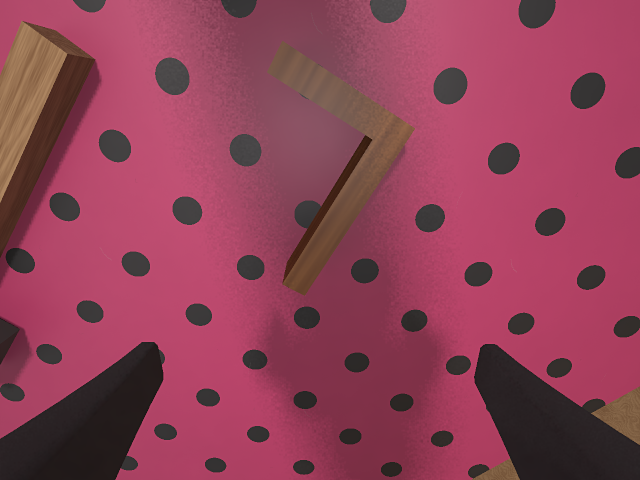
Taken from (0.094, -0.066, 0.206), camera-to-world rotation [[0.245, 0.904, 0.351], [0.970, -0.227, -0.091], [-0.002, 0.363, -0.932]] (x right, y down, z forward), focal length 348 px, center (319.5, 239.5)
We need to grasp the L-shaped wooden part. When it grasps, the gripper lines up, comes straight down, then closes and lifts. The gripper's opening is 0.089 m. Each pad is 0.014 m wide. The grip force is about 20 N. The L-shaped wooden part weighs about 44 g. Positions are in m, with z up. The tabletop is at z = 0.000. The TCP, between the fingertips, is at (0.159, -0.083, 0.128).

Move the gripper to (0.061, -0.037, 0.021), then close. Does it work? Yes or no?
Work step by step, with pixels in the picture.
Open fingertips: (267, 11) and (463, 12)
Their height above the table: 0.021 m
Way in: clear.
Between the pads: nothing. They close 0.006 m to the side of it.
Answer: No

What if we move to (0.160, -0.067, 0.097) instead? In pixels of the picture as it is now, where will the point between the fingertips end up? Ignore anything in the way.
(363, 295)

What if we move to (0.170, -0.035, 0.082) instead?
(442, 280)
